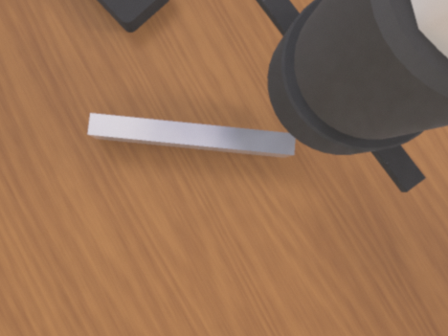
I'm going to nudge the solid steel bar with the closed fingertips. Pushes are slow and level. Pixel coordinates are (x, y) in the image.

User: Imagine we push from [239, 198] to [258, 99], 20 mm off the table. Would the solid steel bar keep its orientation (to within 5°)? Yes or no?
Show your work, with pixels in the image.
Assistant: In the image, it goes mostly up.
The center of mass is at [191, 136].
The push's line passes right of the center of mass.
Pushing up, right of the center of mass, turns it counterclockwise.
Answer: No
